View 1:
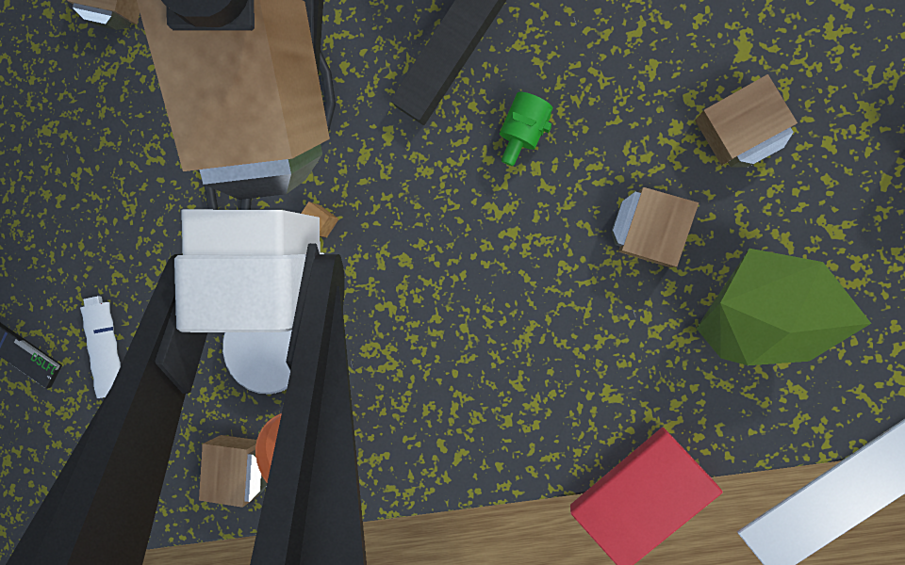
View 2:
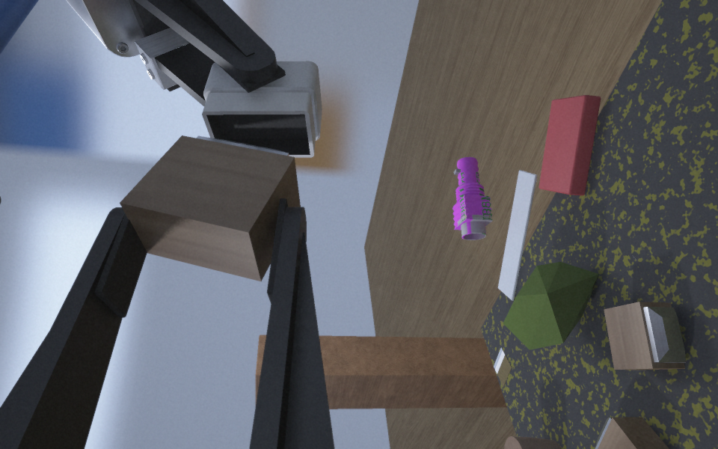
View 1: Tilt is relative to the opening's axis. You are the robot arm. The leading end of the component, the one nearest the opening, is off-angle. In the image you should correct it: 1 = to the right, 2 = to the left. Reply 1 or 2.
2
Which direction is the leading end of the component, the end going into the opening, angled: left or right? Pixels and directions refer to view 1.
right
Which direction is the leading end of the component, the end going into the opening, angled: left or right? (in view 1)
right
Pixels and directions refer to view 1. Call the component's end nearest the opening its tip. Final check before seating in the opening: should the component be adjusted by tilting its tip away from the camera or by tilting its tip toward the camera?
It should be adjusted by tilting its tip 13° toward the camera.
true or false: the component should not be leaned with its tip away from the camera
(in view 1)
true
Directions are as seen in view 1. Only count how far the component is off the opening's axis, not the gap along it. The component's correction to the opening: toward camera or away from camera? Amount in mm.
Away from camera, 4 mm.
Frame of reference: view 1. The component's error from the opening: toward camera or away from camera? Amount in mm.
Toward camera, 4 mm.
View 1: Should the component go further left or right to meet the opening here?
left
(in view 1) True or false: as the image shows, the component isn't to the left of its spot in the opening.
True
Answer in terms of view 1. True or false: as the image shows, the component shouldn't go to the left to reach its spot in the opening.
False
